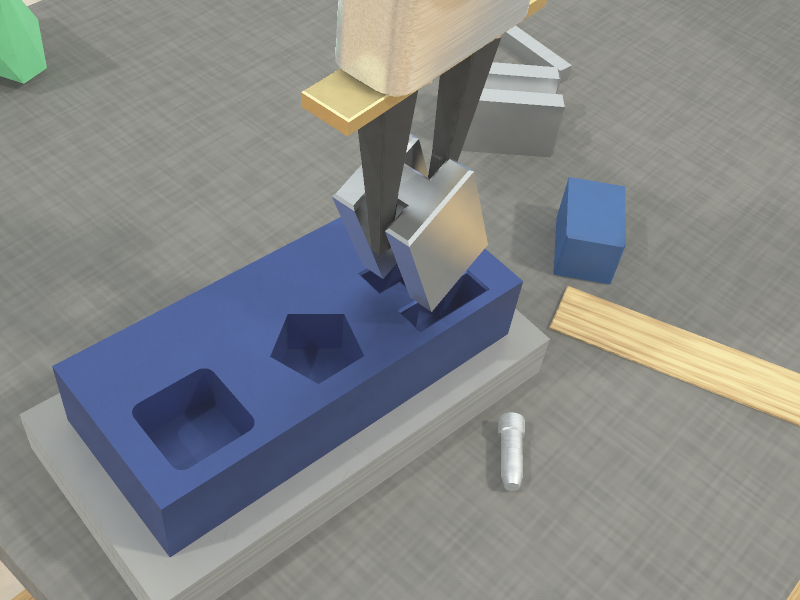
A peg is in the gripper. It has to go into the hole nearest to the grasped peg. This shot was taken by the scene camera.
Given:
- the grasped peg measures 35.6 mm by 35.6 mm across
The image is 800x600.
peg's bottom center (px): [425, 256]
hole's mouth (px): [424, 281]
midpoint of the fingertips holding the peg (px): [407, 229]
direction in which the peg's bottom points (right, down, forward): [0.17, 0.42, 0.89]
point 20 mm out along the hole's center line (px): [429, 247]
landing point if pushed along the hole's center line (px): [420, 283]
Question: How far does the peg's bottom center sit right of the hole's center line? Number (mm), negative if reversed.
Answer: -1.2
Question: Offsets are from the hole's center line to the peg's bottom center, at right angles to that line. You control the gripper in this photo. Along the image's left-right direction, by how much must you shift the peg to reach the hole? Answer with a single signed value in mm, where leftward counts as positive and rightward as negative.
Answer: -1.2 mm
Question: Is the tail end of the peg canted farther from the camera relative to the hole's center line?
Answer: no
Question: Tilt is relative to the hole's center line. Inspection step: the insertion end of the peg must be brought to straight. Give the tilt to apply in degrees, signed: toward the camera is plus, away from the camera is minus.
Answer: 18°
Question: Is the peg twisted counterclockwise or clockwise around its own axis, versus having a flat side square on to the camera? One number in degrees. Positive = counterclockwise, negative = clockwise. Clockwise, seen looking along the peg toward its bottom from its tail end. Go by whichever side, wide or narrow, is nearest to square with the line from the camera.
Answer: 35
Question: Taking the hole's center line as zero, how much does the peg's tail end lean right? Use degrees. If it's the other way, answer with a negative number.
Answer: -13
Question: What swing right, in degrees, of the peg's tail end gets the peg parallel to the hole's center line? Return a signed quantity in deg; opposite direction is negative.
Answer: 13
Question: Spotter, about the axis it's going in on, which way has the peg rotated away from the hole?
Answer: Counterclockwise
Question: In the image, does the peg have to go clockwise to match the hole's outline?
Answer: Yes.
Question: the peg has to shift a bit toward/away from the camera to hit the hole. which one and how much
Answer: away, 1.3 mm
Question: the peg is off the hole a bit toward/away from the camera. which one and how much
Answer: toward, 1.3 mm
